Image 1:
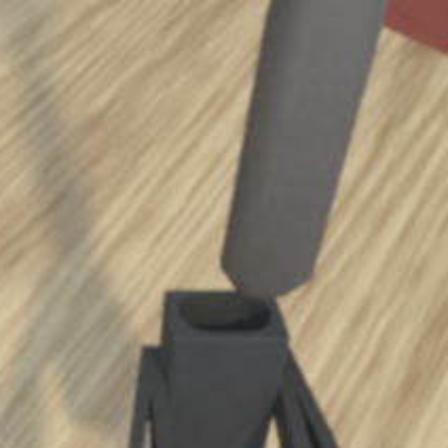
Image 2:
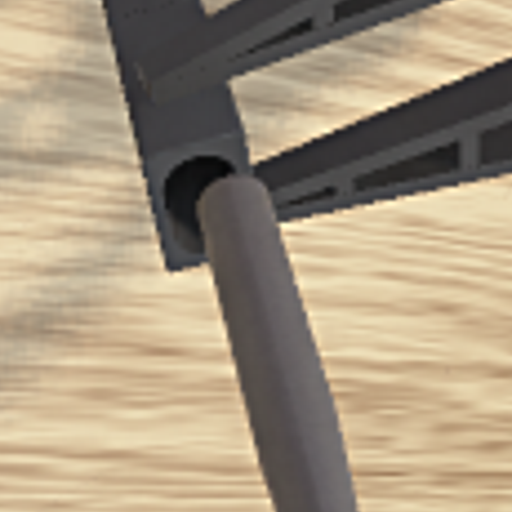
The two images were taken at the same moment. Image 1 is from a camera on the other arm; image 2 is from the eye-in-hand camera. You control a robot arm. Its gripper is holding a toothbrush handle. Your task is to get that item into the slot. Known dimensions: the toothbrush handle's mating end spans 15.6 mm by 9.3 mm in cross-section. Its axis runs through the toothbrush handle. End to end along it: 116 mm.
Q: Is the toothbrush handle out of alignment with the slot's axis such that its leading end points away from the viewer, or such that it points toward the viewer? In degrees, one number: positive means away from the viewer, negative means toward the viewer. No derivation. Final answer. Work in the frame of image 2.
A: 2

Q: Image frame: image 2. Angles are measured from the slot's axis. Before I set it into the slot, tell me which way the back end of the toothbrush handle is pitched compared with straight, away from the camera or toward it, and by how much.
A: Toward the camera by 2°

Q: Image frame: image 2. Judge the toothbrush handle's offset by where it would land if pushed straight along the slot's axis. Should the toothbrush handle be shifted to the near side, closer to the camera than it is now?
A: No

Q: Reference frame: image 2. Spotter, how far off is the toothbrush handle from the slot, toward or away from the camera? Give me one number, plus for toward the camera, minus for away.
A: +4.5 mm

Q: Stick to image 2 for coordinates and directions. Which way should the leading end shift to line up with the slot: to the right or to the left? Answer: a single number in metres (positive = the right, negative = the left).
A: -0.0034

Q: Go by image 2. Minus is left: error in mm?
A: 3.4 mm

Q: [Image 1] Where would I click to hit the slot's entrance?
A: [225, 312]

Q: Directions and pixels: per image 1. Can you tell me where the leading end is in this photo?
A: [261, 287]

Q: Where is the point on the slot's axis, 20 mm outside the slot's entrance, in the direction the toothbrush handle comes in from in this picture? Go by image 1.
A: [239, 217]

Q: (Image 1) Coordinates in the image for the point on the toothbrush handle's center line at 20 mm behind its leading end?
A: [285, 183]

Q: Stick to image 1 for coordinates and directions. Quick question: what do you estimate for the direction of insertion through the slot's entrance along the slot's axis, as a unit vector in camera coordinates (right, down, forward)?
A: [0.00, 0.82, 0.57]

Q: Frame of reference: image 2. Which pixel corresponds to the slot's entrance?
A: [205, 206]

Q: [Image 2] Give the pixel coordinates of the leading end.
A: [232, 208]

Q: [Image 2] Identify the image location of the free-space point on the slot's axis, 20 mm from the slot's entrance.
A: [231, 299]

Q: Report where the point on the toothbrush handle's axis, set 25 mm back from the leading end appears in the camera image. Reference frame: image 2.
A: [266, 327]

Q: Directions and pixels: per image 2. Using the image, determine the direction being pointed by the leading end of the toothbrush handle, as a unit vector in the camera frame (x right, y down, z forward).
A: [-0.08, -0.69, 0.72]

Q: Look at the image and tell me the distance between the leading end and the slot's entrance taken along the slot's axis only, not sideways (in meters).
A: 0.0081

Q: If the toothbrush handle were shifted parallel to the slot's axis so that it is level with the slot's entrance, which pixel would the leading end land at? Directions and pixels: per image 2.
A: [222, 173]

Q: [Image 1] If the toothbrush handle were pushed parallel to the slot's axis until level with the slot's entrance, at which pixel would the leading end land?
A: [254, 323]
